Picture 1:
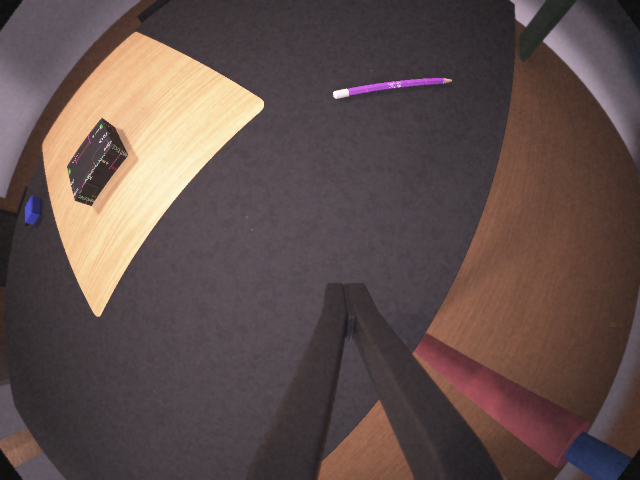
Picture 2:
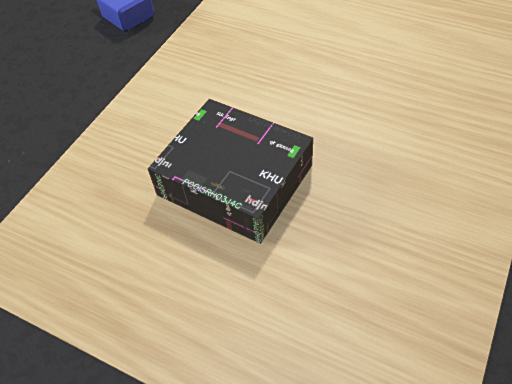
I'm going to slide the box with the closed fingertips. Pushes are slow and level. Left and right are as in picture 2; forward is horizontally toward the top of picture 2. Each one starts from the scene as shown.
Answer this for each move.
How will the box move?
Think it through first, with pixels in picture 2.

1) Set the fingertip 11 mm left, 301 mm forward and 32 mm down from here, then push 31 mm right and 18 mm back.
Center of mass: (233, 167)
Path: (146, 130) to (195, 151)
Looking along the push, its line passes 1 mm left of the center of mass.
That leaves almost no lever to turn it.
Answer: It slides along with almost no turn.

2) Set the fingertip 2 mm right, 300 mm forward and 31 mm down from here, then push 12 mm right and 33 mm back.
Center of mass: (233, 167)
Path: (167, 129) to (182, 171)
Looking along the push, its line passes 28 mm right of the center of mass.
Pushing on the right turns it counterclockwise.
Answer: It slides, and turns counterclockwise by about 25° (seen from above).
